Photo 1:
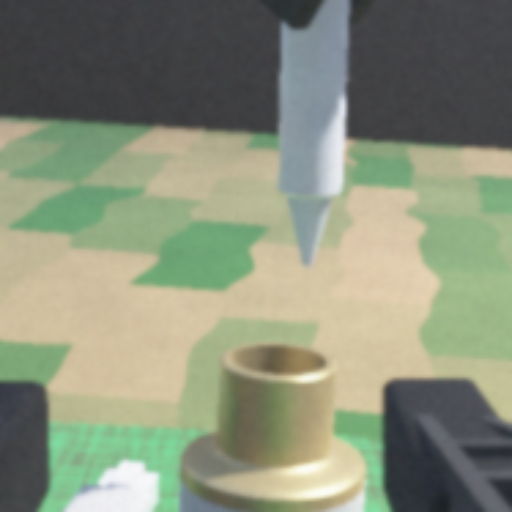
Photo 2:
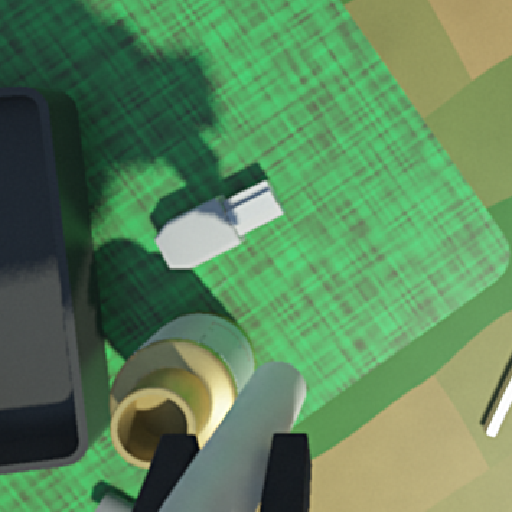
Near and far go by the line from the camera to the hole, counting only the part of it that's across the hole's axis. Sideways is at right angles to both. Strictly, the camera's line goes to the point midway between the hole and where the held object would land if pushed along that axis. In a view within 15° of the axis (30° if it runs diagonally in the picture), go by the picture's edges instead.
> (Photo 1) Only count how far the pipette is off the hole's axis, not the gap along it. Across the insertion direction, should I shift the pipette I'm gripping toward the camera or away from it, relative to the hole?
I should shift it toward the camera.

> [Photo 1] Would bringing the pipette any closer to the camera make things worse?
No

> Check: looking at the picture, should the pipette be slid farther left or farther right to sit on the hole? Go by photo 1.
Farther left

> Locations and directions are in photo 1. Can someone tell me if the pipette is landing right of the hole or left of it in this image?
It's landing right of it.

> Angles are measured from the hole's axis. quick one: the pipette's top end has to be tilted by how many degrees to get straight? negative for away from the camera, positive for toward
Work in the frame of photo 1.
-2.8°

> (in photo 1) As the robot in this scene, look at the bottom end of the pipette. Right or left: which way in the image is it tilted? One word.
right

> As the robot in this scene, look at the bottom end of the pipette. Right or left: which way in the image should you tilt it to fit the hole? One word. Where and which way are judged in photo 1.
left
